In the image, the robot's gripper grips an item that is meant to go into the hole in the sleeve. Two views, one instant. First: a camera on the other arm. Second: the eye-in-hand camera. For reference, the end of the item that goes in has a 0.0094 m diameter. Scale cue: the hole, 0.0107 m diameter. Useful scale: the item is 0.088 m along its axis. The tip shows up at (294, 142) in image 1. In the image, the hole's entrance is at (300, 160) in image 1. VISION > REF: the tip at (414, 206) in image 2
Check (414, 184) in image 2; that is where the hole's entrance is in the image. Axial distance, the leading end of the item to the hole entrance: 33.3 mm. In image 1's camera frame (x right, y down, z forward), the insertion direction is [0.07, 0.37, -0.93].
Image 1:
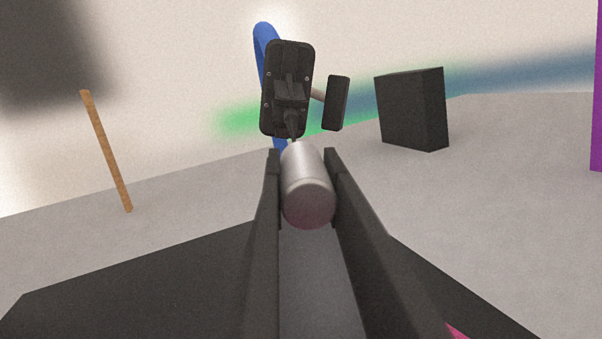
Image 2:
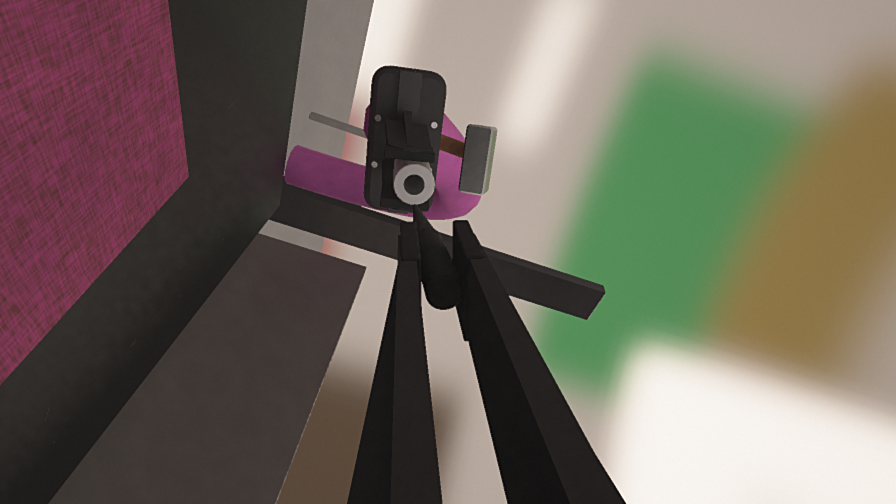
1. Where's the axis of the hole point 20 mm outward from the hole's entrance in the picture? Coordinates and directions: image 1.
(298, 148)
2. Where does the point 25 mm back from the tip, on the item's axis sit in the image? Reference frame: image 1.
(292, 129)
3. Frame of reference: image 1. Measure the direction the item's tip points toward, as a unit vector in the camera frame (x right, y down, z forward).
[0.06, 0.43, -0.90]
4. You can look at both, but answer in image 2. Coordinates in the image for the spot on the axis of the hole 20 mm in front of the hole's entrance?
(415, 194)
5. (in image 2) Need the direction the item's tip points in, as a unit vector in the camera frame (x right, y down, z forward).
[-0.16, -0.37, 0.92]
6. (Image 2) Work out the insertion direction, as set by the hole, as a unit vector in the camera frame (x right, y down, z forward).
[-0.10, -0.37, 0.92]
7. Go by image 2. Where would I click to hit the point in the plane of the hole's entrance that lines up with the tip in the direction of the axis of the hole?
(412, 188)
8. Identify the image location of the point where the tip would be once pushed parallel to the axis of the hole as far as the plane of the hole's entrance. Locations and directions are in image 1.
(297, 162)
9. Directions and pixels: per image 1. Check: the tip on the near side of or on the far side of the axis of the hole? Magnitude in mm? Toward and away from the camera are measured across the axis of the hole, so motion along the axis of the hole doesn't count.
0 mm
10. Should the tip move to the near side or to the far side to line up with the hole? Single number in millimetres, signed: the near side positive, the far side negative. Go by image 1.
0
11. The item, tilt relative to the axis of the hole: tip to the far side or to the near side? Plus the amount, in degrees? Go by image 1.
3 degrees to the far side
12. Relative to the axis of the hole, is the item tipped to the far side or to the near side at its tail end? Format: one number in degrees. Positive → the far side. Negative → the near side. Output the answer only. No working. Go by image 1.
-3
